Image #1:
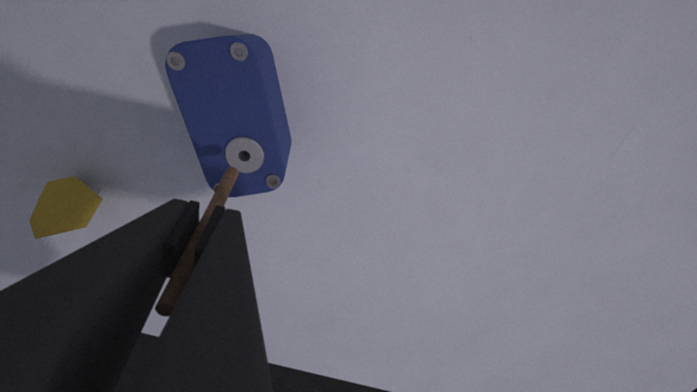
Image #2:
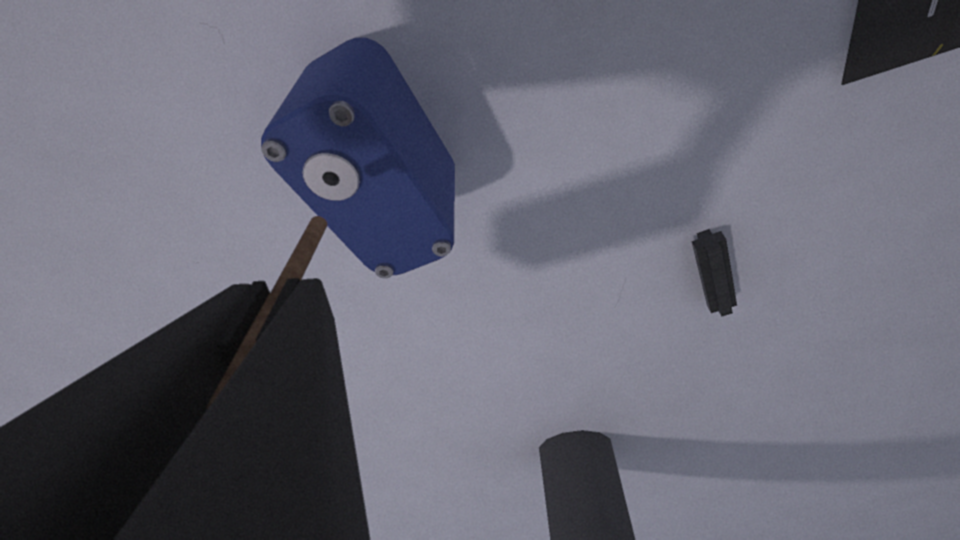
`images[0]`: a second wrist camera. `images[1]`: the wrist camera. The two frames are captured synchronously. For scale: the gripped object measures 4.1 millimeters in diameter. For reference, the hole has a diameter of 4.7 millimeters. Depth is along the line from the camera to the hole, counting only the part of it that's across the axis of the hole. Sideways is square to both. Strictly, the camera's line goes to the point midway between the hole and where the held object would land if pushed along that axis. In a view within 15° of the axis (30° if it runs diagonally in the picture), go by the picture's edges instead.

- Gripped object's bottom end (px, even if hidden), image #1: [233, 171]
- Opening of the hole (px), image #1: [244, 156]
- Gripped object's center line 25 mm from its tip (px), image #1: [210, 217]
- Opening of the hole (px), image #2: [330, 178]
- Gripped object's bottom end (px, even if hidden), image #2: [319, 222]
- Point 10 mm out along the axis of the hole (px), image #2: [322, 200]
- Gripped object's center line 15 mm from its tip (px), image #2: [301, 256]
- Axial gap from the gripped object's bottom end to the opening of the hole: 17.8 mm
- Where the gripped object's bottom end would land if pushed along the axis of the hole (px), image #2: [334, 181]
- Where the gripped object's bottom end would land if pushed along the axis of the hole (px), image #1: [243, 153]
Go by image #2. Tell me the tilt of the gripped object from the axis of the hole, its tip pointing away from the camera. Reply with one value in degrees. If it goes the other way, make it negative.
8
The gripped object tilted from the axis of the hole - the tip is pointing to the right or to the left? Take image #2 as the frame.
Right
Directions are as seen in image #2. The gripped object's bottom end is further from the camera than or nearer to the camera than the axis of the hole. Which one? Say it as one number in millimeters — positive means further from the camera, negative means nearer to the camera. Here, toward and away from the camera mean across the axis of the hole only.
0.5
